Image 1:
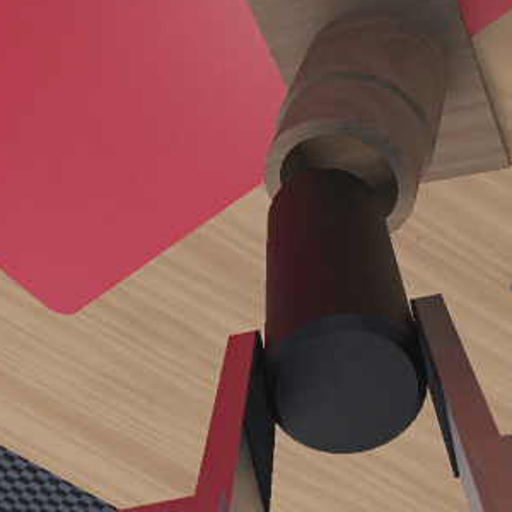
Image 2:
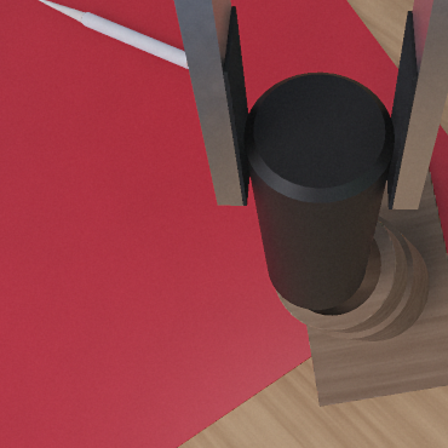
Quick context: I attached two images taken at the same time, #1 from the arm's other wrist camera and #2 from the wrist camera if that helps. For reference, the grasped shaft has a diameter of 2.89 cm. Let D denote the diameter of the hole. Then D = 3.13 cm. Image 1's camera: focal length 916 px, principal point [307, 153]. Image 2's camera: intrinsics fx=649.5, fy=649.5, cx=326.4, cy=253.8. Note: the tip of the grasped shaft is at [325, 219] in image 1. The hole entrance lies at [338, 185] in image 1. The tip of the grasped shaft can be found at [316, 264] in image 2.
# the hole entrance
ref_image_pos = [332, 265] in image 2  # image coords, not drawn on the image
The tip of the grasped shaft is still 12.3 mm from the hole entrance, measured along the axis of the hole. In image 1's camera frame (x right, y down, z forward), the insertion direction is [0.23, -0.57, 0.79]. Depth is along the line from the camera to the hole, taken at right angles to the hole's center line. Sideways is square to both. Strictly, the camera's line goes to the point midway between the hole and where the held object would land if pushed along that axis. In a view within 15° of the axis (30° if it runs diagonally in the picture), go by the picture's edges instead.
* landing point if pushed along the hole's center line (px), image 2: [328, 269]
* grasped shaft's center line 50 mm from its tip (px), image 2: [318, 186]
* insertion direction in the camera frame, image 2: [0.29, 0.15, 0.94]
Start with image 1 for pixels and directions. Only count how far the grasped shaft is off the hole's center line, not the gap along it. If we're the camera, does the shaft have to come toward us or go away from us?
toward us
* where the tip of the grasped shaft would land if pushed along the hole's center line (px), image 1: [335, 189]
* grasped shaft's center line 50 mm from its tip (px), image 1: [338, 322]
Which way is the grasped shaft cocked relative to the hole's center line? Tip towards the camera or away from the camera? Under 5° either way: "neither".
away
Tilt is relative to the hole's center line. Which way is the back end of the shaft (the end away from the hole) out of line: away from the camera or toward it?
Toward it
